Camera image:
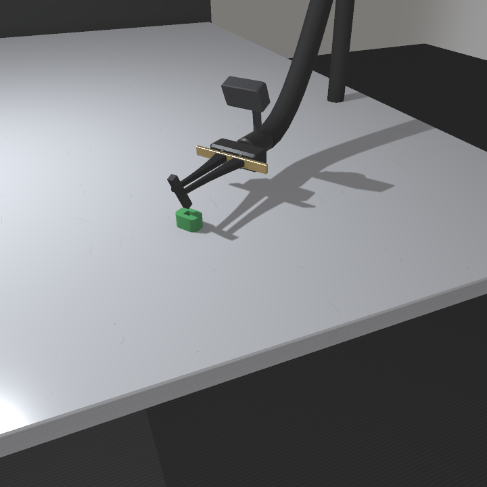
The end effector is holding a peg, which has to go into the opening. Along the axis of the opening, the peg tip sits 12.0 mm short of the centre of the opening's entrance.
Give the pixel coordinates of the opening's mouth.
[188, 213]
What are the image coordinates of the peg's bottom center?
[187, 205]
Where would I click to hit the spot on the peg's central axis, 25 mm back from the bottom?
[181, 194]
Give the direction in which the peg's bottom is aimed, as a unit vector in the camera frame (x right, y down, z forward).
[0.26, 0.58, 0.77]
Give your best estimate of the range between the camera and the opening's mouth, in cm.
65.4 cm
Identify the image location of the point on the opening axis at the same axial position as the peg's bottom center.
[187, 205]
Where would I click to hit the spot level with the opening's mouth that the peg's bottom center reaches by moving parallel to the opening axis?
[188, 213]
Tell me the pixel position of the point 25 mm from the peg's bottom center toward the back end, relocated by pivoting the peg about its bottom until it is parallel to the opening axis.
[186, 190]
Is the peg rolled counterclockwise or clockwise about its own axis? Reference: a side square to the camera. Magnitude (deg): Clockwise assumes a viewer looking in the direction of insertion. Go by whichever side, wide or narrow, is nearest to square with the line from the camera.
Can't tell exactly from this view: somewhere between 20 deg counterclockwise and 84 deg counterclockwise. A closer look or another angle would help.
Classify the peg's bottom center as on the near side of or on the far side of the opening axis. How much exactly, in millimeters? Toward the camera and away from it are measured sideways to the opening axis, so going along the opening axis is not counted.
Hard to tell from this view: somewhere between 6.0 mm to the near side and 6.0 mm to the far side. I'd look again from closer, or from another side.
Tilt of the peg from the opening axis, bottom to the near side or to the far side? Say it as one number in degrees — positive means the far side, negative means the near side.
16
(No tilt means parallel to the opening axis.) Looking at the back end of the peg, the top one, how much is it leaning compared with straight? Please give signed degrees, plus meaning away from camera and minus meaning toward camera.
-16°
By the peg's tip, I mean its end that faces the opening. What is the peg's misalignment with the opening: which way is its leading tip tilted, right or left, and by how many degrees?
Right, 17 degrees
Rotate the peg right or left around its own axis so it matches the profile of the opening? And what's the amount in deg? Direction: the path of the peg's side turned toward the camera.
Can't tell exactly from this view: somewhere between 53 deg left and 11 deg right. A closer look or another angle would help.
